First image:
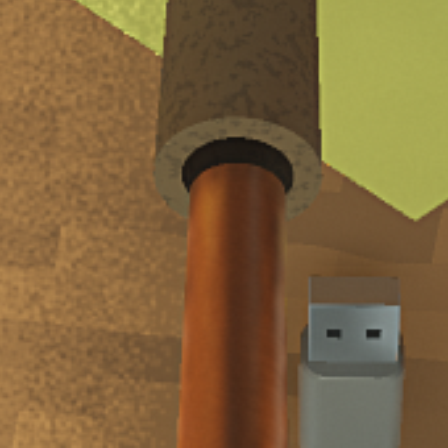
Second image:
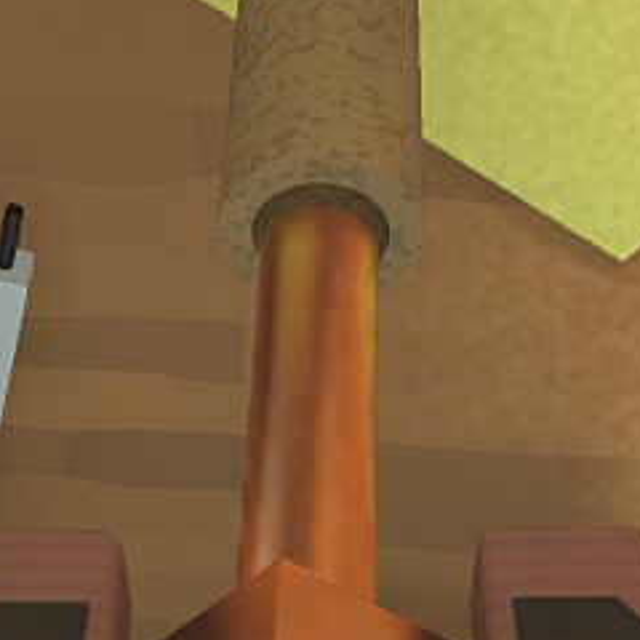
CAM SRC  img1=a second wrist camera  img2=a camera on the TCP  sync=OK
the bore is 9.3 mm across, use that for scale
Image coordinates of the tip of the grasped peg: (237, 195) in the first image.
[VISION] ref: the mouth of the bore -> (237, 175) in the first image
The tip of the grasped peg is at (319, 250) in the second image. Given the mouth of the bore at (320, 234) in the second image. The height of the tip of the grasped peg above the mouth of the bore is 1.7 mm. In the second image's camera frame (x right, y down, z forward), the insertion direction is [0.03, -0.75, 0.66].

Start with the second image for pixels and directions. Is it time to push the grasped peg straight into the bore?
Yes. It's lined up and straight, so guide it straight in.
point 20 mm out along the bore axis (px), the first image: (231, 413)
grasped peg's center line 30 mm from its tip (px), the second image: (303, 636)
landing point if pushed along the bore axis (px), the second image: (320, 232)
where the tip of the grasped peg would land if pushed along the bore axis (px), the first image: (238, 177)
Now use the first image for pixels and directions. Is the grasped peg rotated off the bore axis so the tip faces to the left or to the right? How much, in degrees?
0°
